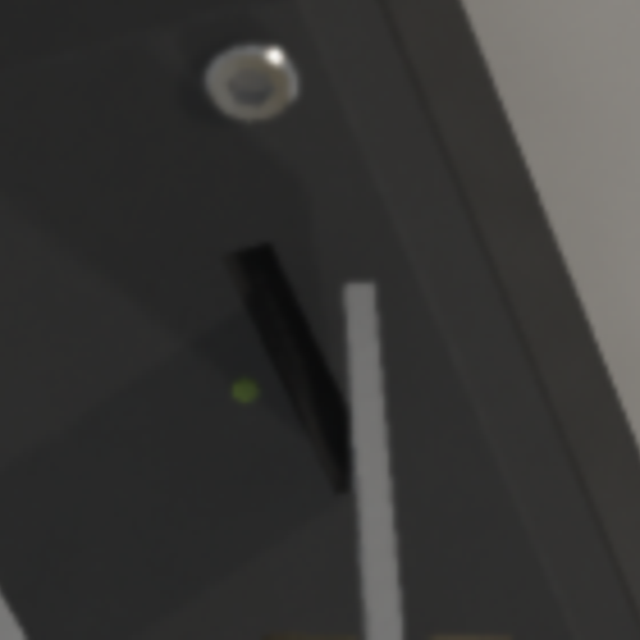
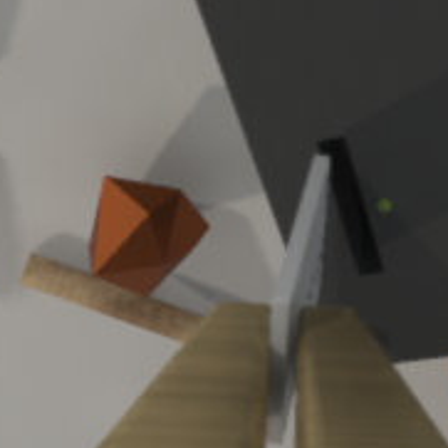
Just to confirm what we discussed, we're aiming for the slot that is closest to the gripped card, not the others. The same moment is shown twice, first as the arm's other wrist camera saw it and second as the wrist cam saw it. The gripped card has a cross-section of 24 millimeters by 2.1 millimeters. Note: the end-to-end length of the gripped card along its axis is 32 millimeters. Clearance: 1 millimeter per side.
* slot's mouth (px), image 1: (304, 372)
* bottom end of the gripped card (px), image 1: (364, 395)
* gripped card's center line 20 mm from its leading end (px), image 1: (382, 637)
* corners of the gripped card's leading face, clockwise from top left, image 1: (344, 282), (373, 280), (382, 500), (355, 502)
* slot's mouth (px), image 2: (352, 209)
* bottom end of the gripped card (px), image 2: (317, 225)
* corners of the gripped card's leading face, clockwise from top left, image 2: (315, 154), (330, 156), (319, 290), (305, 288)
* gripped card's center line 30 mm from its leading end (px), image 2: (280, 365)
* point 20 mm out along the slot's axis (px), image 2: (346, 305)
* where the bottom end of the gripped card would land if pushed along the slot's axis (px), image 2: (318, 211)
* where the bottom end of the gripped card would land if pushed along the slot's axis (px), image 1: (365, 363)
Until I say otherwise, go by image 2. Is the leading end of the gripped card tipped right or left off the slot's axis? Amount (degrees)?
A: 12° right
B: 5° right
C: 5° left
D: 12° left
B
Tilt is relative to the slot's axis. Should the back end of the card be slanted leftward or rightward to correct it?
It should be slanted rightward.
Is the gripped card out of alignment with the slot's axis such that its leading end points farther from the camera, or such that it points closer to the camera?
farther
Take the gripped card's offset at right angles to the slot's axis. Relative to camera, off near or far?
Far
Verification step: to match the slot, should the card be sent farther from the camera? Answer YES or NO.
NO
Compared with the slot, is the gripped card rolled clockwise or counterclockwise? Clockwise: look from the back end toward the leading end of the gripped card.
clockwise
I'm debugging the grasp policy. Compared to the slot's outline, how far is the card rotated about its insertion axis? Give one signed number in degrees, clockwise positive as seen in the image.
17°
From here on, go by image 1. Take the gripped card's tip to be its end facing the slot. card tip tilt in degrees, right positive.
-6
